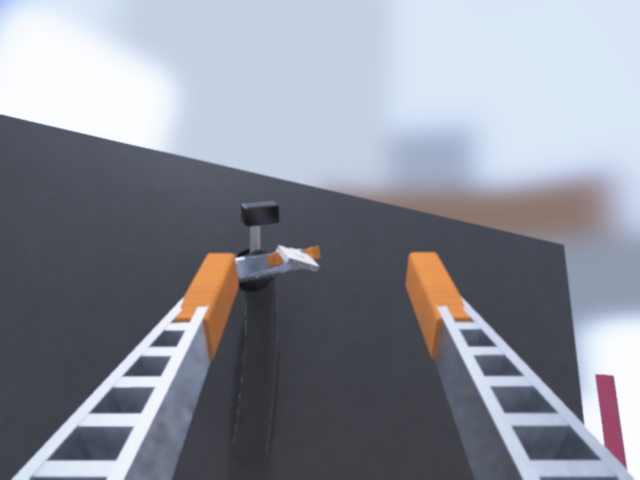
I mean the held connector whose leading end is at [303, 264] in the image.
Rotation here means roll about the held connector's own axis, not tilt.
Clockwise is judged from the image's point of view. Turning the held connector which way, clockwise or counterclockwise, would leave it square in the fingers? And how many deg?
counterclockwise, 26°

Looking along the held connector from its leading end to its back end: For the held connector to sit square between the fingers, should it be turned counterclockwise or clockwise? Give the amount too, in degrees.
counterclockwise, 26°

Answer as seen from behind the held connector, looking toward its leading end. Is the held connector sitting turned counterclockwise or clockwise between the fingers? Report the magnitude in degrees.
counterclockwise, 26°

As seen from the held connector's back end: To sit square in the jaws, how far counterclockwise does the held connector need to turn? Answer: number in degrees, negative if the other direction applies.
-26
